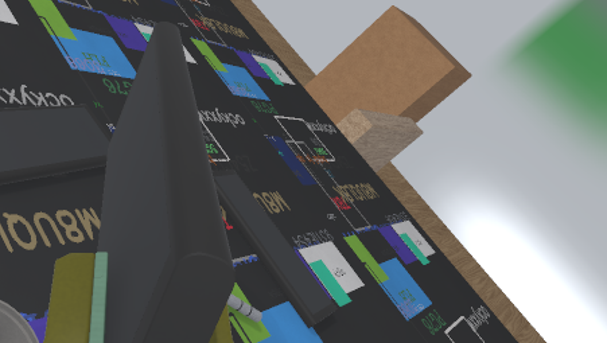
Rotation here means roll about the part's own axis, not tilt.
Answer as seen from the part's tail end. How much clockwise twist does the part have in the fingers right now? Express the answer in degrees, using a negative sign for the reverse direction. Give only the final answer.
20
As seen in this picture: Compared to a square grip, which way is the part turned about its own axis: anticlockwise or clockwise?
clockwise
